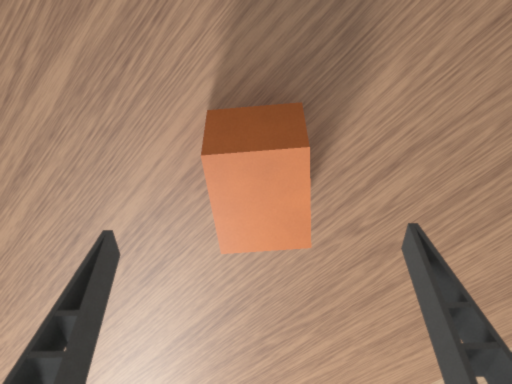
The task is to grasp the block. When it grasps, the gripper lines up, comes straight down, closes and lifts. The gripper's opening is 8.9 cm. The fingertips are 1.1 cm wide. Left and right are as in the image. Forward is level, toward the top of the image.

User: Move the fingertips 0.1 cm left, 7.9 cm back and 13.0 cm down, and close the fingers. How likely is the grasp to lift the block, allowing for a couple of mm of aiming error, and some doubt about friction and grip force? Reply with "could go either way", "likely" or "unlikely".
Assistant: likely
